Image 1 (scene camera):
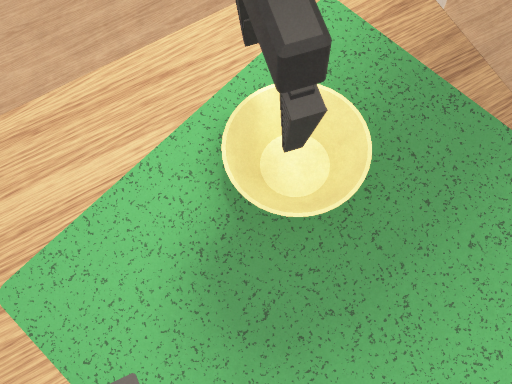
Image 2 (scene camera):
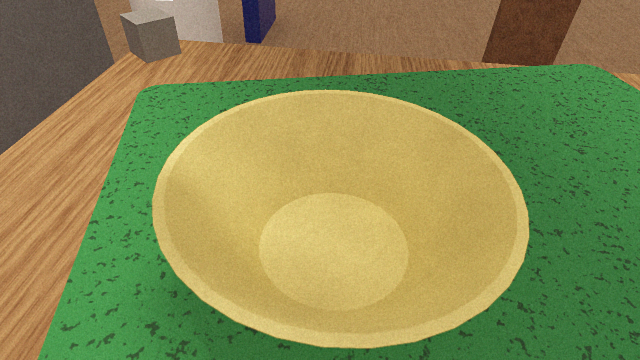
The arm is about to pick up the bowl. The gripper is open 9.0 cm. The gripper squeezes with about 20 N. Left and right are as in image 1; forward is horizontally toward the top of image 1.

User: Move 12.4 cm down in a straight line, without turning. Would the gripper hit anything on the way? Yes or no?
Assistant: Yes
